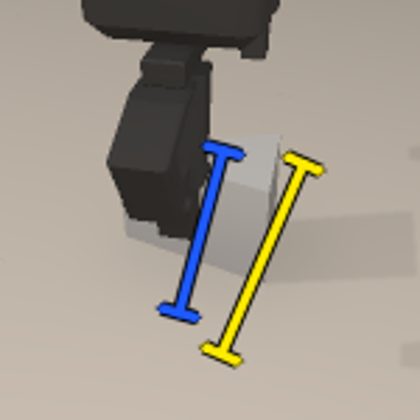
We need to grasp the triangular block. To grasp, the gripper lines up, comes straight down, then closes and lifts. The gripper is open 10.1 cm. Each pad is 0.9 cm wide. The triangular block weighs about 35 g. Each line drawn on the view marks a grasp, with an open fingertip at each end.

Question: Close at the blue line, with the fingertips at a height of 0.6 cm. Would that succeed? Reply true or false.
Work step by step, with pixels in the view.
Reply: Open fingertips: [179, 312] and [223, 150]
Way in: clear.
The fingers overlap it by 3.2 cm from their tips.
Width at the pads: 2.3 cm
Once gripped, the pads press on it about 20° from head-on.
Weight: about 35 g
Center of mass: [221, 203], 0.7 cm horizontally from the middle of where it's gripped
The pads can hold that.
Answer: true
